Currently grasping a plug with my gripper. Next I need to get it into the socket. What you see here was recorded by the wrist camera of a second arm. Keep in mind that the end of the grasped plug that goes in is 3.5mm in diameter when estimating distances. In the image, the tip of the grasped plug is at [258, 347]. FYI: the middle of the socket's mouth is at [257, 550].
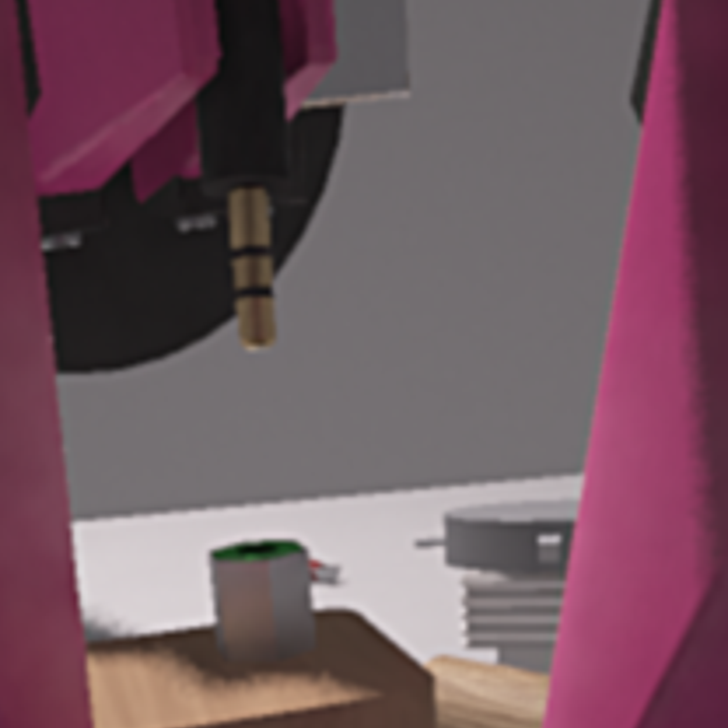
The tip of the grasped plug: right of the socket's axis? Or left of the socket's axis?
Right
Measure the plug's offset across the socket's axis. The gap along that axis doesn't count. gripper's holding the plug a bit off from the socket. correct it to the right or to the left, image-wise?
to the left
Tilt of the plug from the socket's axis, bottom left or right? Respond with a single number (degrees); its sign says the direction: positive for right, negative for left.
-1
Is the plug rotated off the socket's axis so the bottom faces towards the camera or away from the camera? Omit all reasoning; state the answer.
Towards
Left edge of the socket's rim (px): [235, 552]
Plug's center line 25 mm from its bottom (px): [237, 55]
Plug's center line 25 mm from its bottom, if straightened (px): [232, 42]
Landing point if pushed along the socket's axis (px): [275, 543]
